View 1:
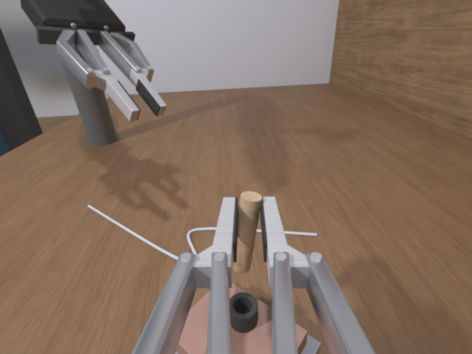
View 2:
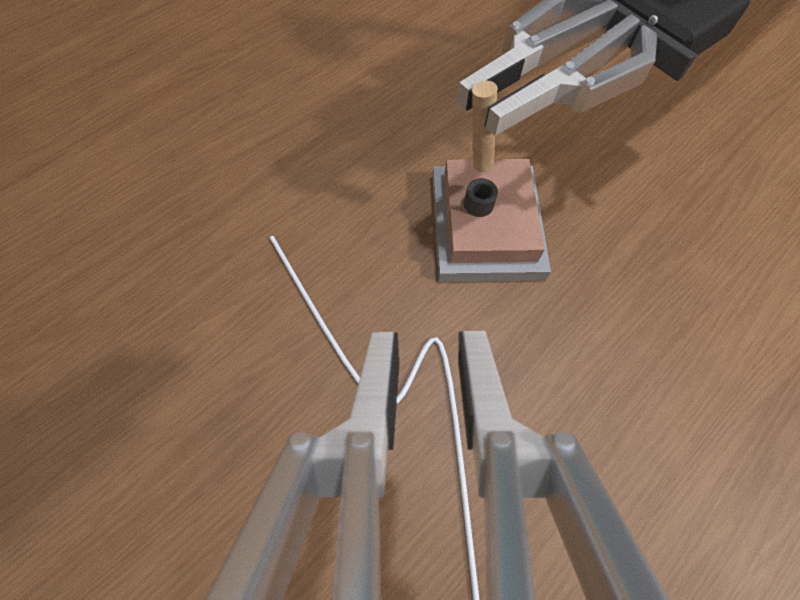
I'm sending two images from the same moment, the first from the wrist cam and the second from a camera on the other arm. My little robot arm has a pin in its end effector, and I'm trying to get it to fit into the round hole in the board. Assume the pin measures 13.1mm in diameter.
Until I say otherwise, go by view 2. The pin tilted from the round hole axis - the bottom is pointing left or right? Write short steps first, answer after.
Bottom at (483, 164)
50 mm back along its center line: (484, 96)
If it were straight, that would be at (498, 100)
The difference has a component of 14.7 px left
At about 1.88 px/mm, that's 14.7 / 1.88 = 7.8 mm
Its rear end leans asin(7.8 / 50) = 9° that way, so its bottom points right
So: Right

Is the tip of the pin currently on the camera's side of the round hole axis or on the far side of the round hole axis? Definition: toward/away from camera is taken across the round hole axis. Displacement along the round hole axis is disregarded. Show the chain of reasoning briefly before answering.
View 2: bottom at (483, 164), round hole at (482, 190)
View 1: bottom at (241, 266), round hole at (242, 304)
Let g be the gap along the axis, d the offset away from view 2's camera, and s the offset to the right in view 2
s ≈ -3.5 mm
In view 2 it looks 15.6 mm out along the axis: 0.63 g + 0.78 d + 0.01 s = 15.6
In view 1 it looks 23.8 mm out along the axis: 0.59 g - 0.67 d - 0.45 s = 23.8
Solving: g = 31.5 mm, d = -5.4 mm
So: Camera's side

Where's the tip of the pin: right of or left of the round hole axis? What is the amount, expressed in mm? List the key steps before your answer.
Bottom at (483, 164), round hole at (482, 190)
Gap along the axis ≈ 31.5 mm
Pushed straight in, it lands at (475, 195)
Its miss has a component of 5.1 px left
Scale that way ≈ 1.46 px/mm
Offset = 5.1 / 1.46 = 3.5 mm
So: Left, 3.5 mm
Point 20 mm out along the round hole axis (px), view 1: (242, 285)
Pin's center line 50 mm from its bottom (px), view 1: (250, 203)
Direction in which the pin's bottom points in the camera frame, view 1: [-0.10, 0.91, 0.41]
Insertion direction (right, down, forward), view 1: [0.04, 0.88, 0.47]
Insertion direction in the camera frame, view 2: [0.00, 0.42, 0.91]
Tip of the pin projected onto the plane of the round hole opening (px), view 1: (242, 296)
